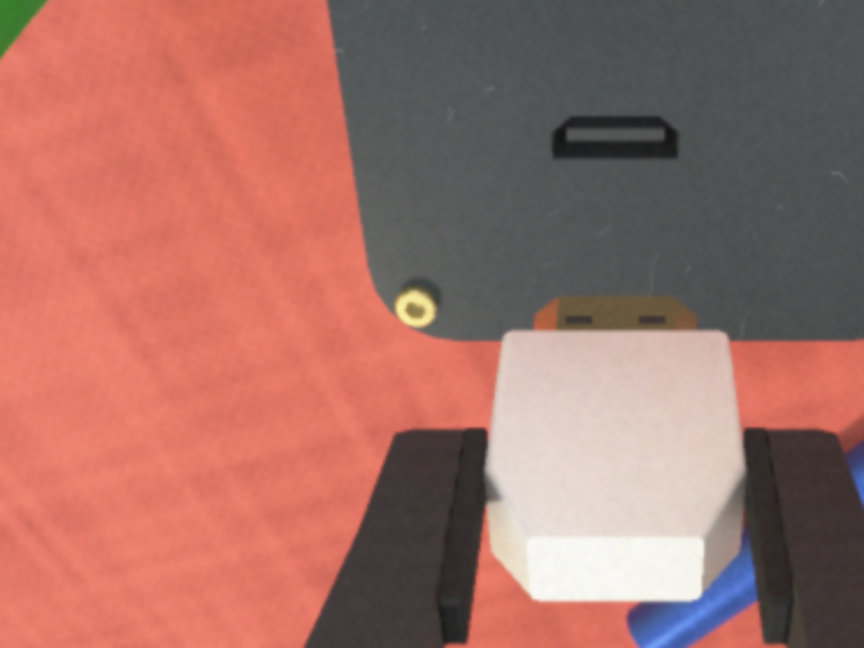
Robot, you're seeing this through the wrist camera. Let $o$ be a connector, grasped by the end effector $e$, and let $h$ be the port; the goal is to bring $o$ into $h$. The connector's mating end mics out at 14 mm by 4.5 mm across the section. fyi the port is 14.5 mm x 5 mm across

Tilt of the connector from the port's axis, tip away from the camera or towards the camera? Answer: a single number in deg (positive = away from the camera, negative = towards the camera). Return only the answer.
0.0
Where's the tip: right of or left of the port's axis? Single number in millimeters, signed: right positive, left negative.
0.0
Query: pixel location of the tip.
(615, 317)
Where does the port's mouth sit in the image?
(615, 137)
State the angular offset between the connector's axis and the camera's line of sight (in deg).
30.2
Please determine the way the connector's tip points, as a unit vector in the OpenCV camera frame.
[0.00, -0.66, 0.76]
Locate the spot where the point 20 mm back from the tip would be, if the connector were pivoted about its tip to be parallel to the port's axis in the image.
(615, 454)
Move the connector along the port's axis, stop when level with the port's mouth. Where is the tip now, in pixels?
(615, 137)
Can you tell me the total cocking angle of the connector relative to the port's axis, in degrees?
0.0
